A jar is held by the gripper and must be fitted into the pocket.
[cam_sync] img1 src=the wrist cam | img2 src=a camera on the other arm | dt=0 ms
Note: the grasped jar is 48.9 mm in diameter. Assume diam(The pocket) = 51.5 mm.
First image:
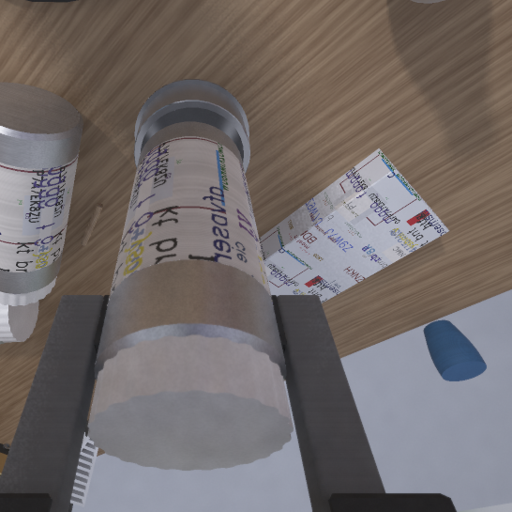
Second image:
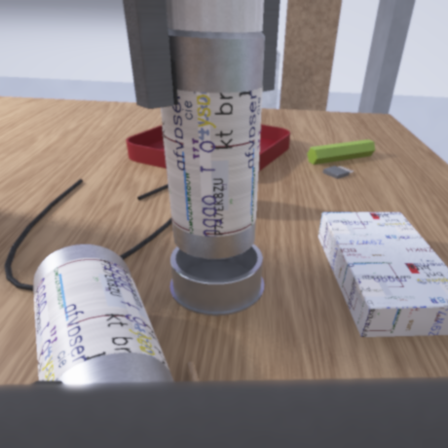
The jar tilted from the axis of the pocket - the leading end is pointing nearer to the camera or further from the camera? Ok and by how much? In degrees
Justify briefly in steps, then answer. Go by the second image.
If it were straight, the jar would be seen about 60° from end-on
It's seen about 60° from end-on
Its rear end leans 60 - 60 = 0°
=> 0°
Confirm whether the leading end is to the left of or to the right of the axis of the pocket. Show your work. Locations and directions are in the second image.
Leading end at (214, 239), pocket at (217, 256)
Gap along the axis ≈ 11.9 mm
Pushed straight in, it lands at (215, 256)
Its miss has a component of 1.8 px to the left
Scale that way ≈ 1.59 px/mm
Offset = 1.8 / 1.59 = 1.1 mm
=> Left
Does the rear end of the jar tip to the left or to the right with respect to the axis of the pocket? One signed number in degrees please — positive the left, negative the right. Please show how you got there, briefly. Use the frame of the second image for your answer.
Leading end at (214, 239)
50 mm back along its center line: (212, 157)
If it were straight, that would be at (212, 157)
The difference has a component of 0.0 px to the left
At about 1.9 px/mm, that's 0.0 / 1.9 = 0.0 mm
Its rear end leans asin(0.0 / 50) = 0° that way
=> 0
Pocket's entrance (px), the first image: (192, 158)
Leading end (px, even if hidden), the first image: (190, 169)
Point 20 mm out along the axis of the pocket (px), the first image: (192, 180)
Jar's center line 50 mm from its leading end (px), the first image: (190, 239)
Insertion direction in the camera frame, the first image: [0.00, -0.67, 0.75]
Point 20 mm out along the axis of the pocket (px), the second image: (216, 227)
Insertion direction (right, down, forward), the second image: [-0.04, 0.79, 0.61]
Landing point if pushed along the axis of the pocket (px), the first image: (190, 157)
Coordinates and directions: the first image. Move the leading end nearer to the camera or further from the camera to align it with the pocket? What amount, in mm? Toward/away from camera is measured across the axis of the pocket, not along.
Further, 0.8 mm
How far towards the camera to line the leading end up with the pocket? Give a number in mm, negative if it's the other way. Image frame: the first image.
-0.8
